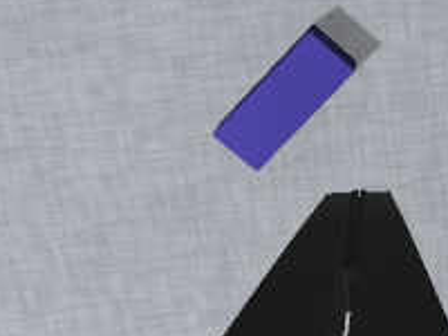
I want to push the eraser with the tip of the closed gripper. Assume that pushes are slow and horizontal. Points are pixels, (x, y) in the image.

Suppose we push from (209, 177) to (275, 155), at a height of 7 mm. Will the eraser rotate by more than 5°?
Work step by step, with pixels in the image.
In the image, it goes mostly right.
The center of mass is at (285, 97).
The push's line passes below the center of mass.
Pushing right, below the center of mass, turns it counterclockwise.
Answer: Yes
